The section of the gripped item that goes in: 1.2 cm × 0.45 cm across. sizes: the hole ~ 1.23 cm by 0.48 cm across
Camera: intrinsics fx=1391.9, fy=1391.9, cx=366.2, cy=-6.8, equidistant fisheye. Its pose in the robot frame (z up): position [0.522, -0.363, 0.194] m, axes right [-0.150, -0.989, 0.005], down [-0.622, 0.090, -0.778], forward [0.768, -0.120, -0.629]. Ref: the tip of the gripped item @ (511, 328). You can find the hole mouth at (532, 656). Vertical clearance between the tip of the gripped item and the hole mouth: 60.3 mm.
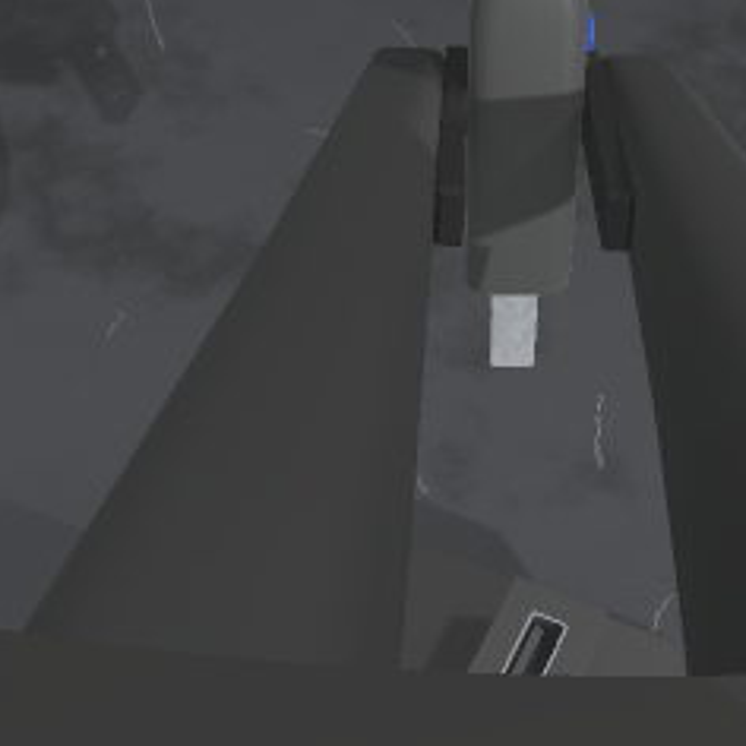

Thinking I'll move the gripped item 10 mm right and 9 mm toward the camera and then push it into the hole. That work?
Not yet. Swing the gripped item's top 4 degrees right and 9 degrees toward the camera, pivoting on its bottom. Twist it 23 degrees clockwise, as seen from its top. Then make that move, and slide it straight in.

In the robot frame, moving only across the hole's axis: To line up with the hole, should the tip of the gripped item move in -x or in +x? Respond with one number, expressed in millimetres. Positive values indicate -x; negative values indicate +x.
12

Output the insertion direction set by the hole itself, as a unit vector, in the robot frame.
[0.00, 0.00, -1.00]

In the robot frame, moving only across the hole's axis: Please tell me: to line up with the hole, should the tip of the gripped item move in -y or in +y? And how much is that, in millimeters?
-y, 6 mm

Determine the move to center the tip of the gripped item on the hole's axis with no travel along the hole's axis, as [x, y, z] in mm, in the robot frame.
[-12.2, -5.6, 0.0]

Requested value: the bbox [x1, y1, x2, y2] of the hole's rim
[497, 613, 565, 699]

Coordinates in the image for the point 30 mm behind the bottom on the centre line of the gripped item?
(522, 89)

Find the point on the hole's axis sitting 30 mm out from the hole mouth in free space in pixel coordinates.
(557, 554)

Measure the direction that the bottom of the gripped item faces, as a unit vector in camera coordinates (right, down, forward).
[0.02, 0.87, 0.49]

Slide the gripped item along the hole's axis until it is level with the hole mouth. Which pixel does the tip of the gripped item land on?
(473, 585)

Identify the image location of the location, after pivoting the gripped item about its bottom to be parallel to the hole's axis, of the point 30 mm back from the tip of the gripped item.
(537, 124)
